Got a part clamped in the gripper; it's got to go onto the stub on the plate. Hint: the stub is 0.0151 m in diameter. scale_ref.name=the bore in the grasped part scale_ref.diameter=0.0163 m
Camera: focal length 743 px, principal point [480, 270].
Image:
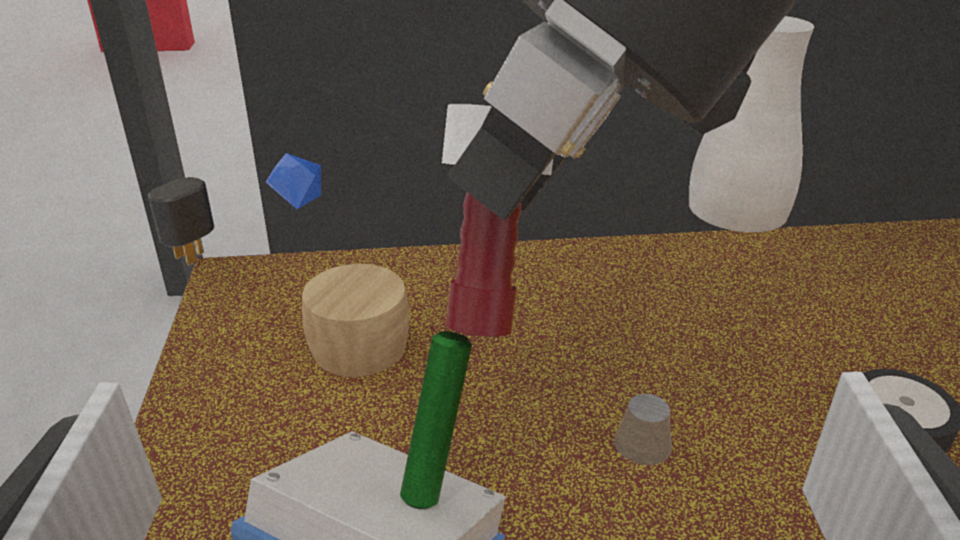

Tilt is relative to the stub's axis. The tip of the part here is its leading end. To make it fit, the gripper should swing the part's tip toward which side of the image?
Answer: Left
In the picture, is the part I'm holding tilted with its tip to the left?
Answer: No
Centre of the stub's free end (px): [453, 336]
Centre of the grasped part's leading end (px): [478, 328]
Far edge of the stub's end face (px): [454, 332]
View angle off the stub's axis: 74 degrees
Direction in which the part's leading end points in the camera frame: [-0.11, 0.98, 0.14]
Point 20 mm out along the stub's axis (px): [464, 283]
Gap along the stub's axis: 0.41 cm
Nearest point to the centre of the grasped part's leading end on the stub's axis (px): [455, 325]
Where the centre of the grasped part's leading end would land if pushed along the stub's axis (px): [476, 339]
